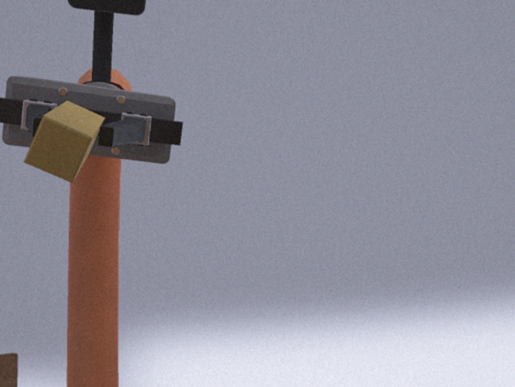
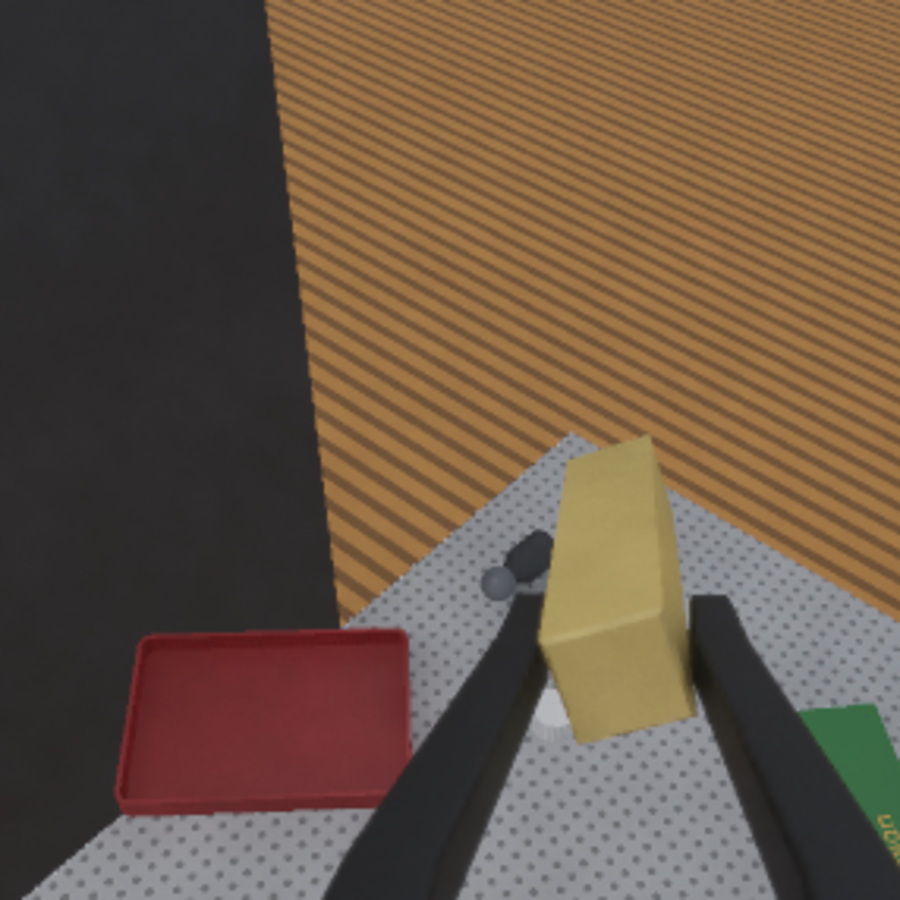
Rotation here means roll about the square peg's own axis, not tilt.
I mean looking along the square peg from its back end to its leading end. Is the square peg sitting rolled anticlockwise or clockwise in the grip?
Anticlockwise

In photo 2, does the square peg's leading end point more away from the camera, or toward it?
Away

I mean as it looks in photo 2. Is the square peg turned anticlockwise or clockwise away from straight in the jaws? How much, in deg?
Anticlockwise, 18°
